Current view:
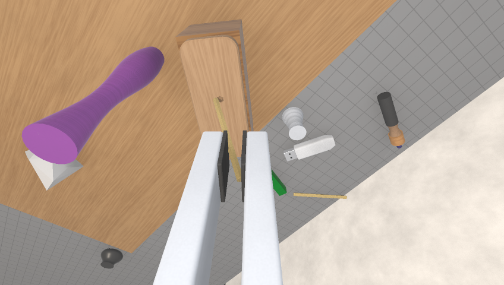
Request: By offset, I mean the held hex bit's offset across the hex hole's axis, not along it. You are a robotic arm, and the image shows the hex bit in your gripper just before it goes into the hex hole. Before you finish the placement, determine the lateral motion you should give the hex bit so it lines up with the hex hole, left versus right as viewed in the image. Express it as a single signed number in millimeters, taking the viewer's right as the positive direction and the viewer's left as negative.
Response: +3.1 mm

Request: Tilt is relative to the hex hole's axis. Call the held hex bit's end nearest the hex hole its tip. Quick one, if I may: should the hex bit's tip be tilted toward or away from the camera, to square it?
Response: Away

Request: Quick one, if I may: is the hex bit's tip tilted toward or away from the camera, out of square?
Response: Toward

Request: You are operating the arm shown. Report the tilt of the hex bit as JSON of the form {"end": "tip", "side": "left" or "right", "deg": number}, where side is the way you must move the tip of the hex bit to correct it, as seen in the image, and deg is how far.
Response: {"end": "tip", "side": "right", "deg": 20}

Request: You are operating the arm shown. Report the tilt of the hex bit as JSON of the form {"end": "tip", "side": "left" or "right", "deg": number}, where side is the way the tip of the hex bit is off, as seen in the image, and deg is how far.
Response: {"end": "tip", "side": "left", "deg": 20}
